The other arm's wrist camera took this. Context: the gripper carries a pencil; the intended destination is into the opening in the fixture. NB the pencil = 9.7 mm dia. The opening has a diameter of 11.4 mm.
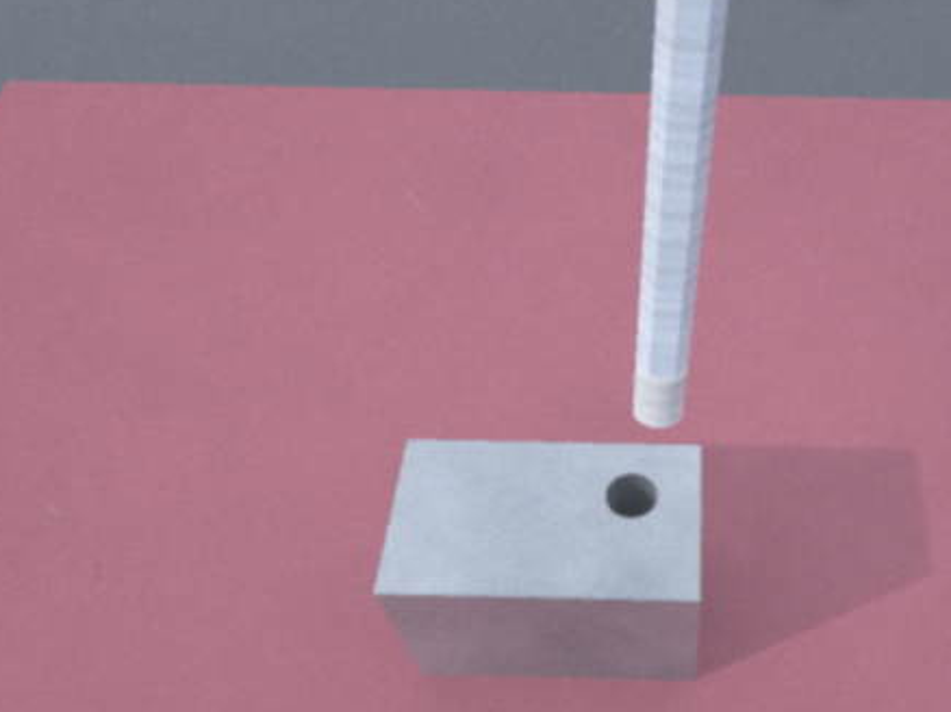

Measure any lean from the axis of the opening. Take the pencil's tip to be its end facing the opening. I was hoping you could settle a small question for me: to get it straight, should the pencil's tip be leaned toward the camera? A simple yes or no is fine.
No
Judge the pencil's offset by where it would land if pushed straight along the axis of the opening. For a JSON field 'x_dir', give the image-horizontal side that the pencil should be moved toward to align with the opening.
left
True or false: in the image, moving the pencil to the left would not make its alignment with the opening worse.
True
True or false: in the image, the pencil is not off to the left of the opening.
True
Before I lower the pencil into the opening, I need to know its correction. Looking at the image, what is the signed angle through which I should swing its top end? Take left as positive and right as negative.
4°
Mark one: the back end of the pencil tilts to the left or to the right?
right
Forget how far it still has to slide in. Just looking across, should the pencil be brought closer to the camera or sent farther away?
closer
